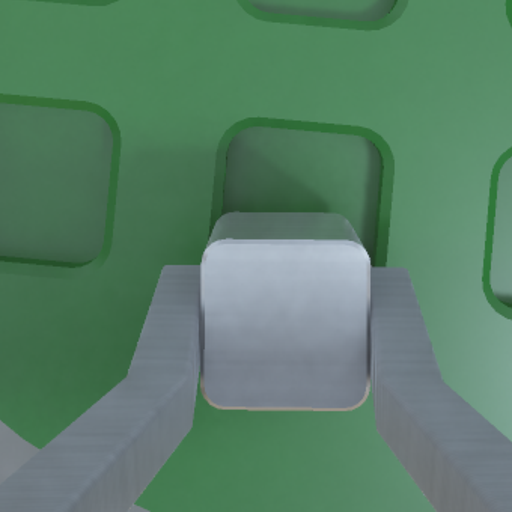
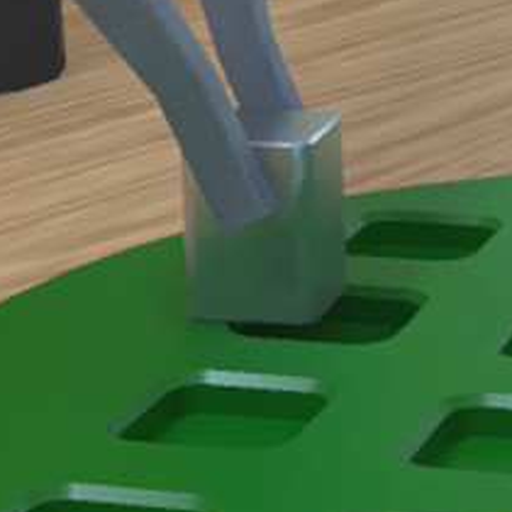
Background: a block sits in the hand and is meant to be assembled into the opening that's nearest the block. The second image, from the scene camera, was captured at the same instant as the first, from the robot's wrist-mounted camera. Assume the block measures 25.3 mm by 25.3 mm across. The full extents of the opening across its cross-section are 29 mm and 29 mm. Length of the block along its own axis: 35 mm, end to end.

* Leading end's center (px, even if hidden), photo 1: [282, 281]
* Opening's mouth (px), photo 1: [300, 210]
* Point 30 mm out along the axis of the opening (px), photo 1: [306, 234]
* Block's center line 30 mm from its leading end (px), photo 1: [285, 318]
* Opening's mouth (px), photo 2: [330, 311]
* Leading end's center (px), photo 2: [268, 302]
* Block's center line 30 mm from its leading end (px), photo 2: [262, 150]
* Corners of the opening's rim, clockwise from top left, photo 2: [227, 331], [286, 282], [428, 292], [378, 343]
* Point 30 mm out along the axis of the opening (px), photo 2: [324, 157]
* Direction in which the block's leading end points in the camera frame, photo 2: [0.01, 0.98, 0.21]
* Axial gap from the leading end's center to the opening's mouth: 0.1 mm
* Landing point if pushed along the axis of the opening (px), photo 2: [269, 303]
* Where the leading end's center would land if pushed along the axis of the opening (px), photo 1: [282, 281]
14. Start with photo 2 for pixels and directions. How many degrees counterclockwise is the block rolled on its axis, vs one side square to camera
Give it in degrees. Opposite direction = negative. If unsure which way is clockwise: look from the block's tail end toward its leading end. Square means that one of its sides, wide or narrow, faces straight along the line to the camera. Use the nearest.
-18
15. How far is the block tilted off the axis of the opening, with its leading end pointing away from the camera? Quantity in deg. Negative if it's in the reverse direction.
0
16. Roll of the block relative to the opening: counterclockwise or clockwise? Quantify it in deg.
Counterclockwise, 5°
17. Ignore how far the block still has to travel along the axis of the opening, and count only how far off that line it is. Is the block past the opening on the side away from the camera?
Yes
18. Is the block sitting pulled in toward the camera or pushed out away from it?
Pushed out away from the camera, 6.9 mm.
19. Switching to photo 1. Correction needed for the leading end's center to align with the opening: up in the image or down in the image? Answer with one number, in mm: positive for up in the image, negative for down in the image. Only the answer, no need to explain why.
12.8
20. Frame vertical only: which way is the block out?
Toward the bottom
